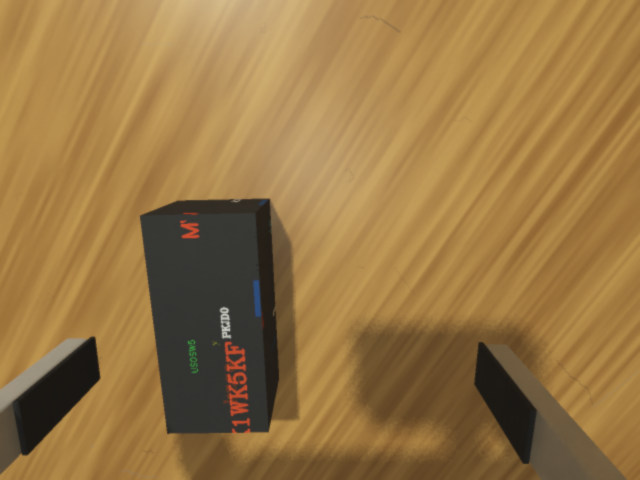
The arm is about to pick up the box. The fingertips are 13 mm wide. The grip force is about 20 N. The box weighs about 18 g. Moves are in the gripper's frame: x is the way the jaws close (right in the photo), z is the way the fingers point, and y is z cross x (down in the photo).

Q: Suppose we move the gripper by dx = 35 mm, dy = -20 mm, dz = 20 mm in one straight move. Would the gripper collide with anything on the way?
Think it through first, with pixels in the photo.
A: Path of the gripper's tip: (286, 360) to (403, 271)
Height above the table: 43 mm to 23 mm
After 27 mm, a finger hits the box at (183, 321).
Answer: Yes.
